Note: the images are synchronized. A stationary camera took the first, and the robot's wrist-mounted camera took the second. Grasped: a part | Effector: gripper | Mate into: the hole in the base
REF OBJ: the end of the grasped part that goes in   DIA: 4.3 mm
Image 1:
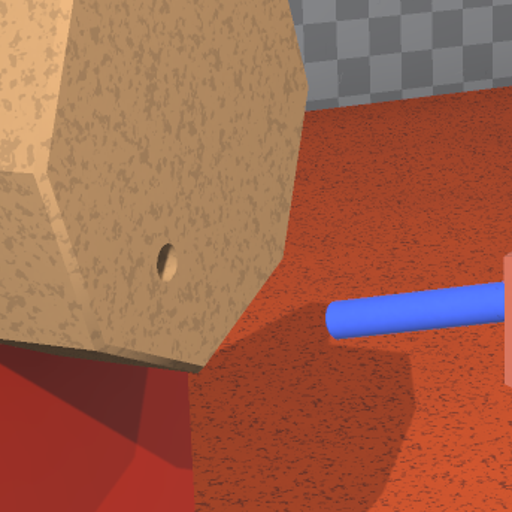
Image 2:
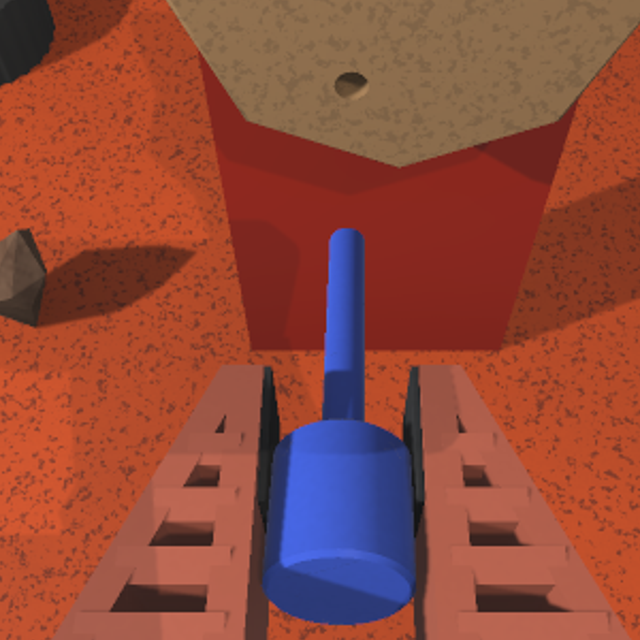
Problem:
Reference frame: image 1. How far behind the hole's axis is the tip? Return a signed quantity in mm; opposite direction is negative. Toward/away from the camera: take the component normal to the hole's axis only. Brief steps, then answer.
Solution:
Image 1: tip at (333, 320), hole at (167, 262)
Image 2: tip at (347, 240), hole at (351, 86)
Let g be the gap along the axis, d the offset away from image 1's camera, and s the offset downward in image 1
s ≈ 4.6 mm
In image 1 it looks 19.2 mm out along the axis: 0.86 g + 0.52 d - 0.01 s = 19.2
In image 2 it looks -0.7 mm across the axis (right is positive): 0.95 d - 0.31 s = -0.7
Solving: g = 21.9 mm, d = 0.8 mm
Answer: 0.8

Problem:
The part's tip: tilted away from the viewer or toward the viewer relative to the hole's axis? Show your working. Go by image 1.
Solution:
If it were straight, the part would be seen about 64° from end-on
It's seen about 60° from end-on
Its tail end leans 64 - 60 = 4° toward the viewer, so its tip points away from the viewer
Answer: Away
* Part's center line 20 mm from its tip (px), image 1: (493, 302)
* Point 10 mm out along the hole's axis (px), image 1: (241, 270)
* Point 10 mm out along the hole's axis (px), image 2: (352, 141)
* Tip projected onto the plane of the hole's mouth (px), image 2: (346, 113)
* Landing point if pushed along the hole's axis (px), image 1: (166, 302)
